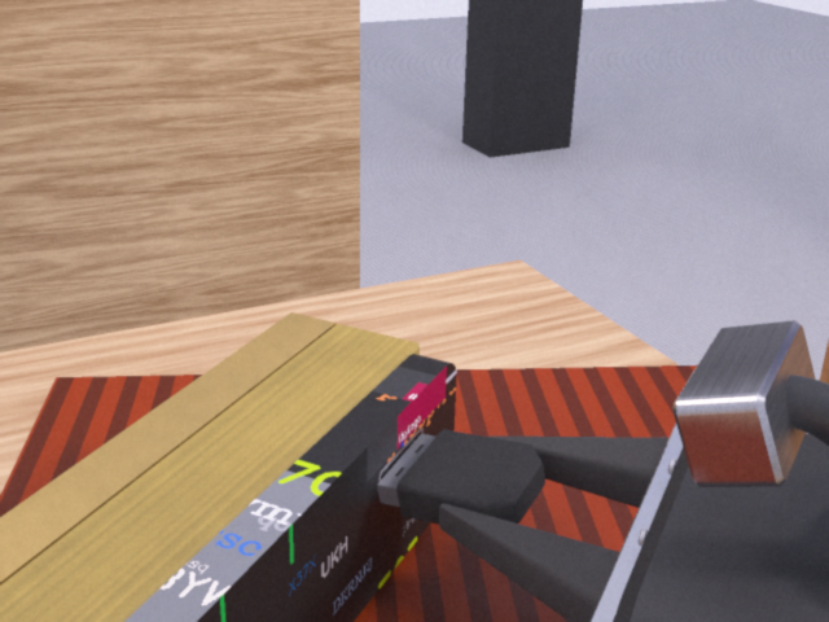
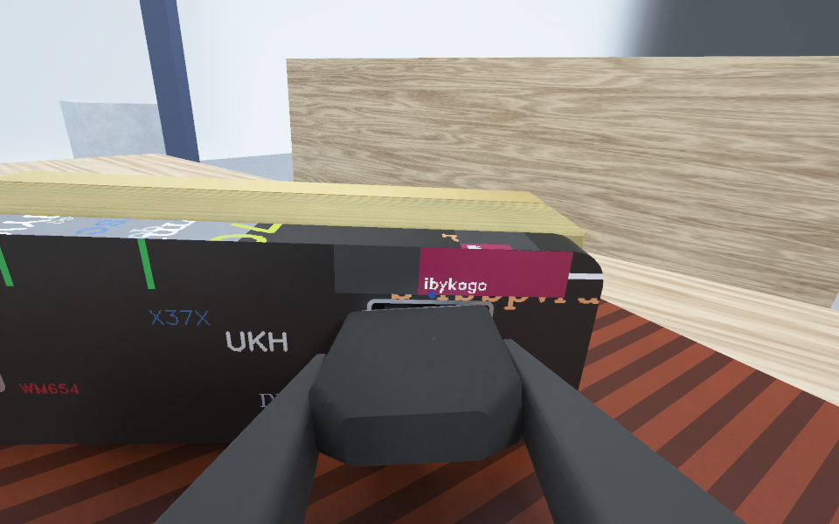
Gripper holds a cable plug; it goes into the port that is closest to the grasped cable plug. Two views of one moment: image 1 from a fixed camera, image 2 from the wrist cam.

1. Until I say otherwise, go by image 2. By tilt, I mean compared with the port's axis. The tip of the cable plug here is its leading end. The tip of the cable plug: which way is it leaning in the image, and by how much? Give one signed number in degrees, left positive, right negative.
-2°
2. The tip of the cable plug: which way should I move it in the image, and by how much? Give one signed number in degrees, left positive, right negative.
2°
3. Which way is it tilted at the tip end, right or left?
right
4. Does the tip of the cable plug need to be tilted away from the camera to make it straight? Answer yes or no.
no
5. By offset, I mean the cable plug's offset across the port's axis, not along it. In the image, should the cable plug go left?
No
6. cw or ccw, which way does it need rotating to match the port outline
cw
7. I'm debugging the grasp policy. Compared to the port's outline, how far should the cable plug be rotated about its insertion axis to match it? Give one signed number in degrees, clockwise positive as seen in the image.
6°
